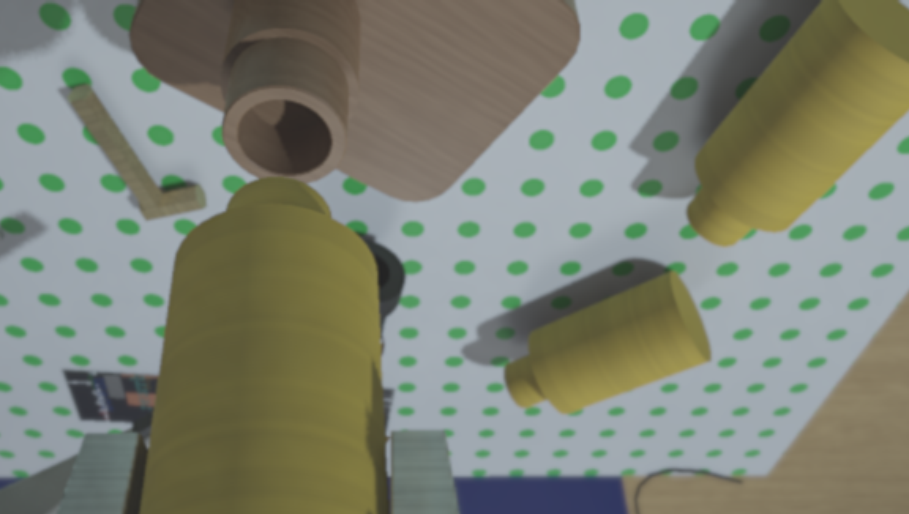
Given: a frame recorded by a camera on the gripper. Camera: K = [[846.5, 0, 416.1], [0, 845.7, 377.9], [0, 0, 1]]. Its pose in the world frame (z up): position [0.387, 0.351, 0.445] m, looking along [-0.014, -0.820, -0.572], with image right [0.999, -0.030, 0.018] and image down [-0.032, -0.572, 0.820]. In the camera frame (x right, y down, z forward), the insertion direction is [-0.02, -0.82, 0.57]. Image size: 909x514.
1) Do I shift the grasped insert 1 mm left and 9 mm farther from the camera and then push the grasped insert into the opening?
No. Swing the grasped insert's rear end 3° left, pivoting on its leading end. Then make that move, and slide it straight in.
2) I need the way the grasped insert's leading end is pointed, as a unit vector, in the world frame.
[-0.05, -0.01, -1.00]
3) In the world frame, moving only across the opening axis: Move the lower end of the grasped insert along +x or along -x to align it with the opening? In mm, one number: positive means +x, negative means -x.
-3
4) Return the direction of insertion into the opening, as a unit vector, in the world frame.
[0.00, 0.00, -1.00]
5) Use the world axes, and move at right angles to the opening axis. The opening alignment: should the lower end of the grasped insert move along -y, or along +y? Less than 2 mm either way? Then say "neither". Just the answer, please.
-y
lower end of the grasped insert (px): (279, 215)
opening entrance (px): (284, 139)
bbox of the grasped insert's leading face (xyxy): [228, 176, 329, 250]
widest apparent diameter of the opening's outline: 95 px
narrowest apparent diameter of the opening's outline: 73 px
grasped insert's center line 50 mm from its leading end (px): (270, 463)
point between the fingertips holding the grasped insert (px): (274, 466)
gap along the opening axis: 30 mm
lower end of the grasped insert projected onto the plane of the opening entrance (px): (290, 105)
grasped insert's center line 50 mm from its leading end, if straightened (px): (253, 465)
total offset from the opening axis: 9 mm
